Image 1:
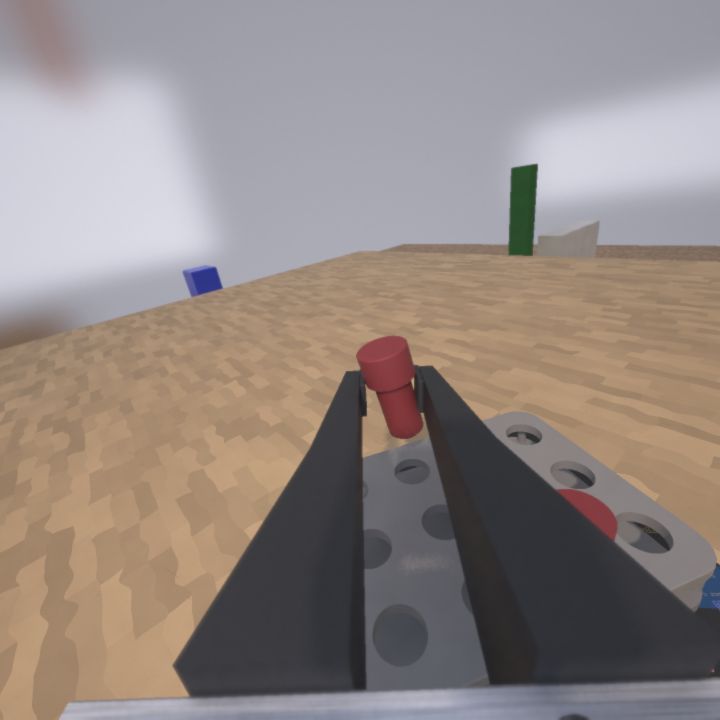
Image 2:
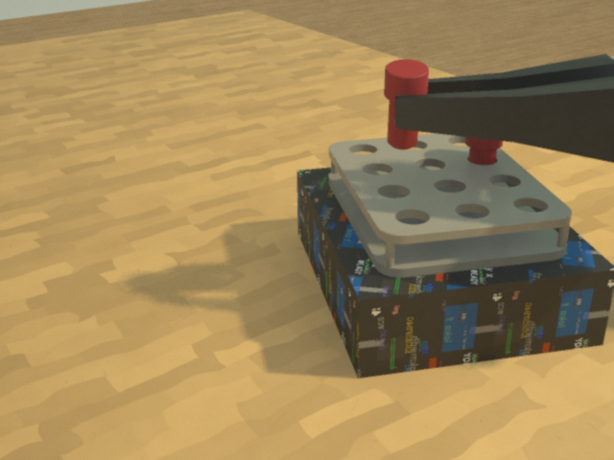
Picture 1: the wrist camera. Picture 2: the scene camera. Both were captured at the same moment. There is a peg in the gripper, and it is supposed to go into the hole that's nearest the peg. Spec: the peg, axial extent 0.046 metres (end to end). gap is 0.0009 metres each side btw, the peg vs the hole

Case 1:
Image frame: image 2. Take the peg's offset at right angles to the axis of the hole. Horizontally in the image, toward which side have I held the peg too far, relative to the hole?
The right.

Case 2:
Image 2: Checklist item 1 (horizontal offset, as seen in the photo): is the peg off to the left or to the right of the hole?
Right

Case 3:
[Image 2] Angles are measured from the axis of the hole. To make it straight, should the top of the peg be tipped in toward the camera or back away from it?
It should be tipped 9 degrees back away from the camera.

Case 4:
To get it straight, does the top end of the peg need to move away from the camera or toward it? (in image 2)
Away

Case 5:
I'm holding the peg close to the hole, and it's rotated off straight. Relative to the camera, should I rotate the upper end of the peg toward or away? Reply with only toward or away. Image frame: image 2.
away
